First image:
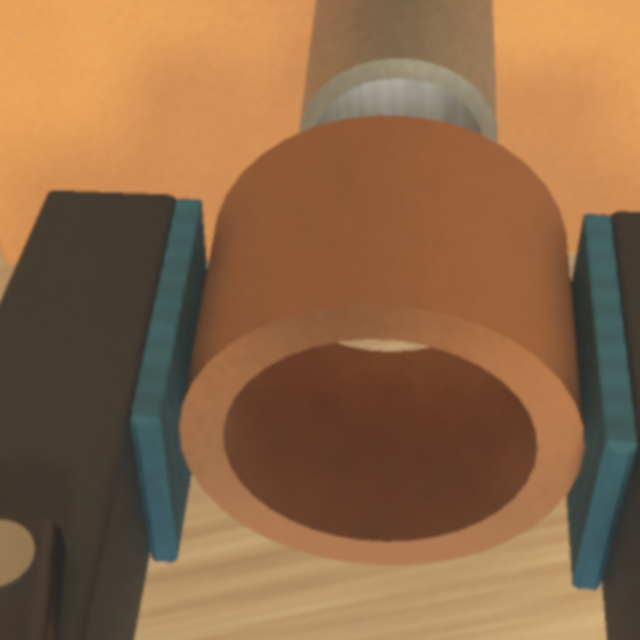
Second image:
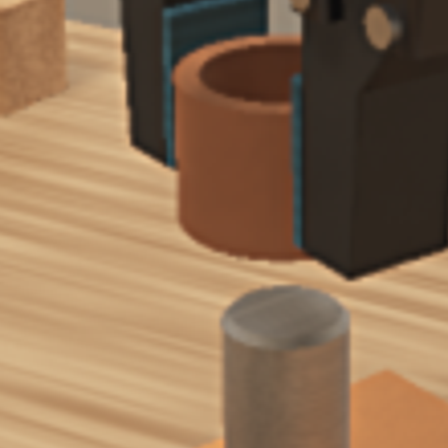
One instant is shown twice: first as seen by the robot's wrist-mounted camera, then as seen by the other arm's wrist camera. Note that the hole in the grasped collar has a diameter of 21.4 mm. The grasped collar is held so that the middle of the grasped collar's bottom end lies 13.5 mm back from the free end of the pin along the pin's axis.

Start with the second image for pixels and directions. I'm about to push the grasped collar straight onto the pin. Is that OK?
Yes. It's lined up and straight, so push it straight on.
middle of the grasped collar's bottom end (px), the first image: (387,256)
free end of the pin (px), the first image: (396,150)
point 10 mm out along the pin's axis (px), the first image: (393,228)
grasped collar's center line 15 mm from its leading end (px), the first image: (380,399)
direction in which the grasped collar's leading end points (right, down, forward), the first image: [0.11, -0.73, 0.68]
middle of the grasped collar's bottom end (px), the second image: (284,215)
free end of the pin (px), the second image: (285,310)
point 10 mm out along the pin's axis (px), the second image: (284,239)
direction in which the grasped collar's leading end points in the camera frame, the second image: [0.01, 0.96, 0.28]
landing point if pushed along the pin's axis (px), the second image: (285,312)
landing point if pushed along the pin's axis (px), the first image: (393,148)
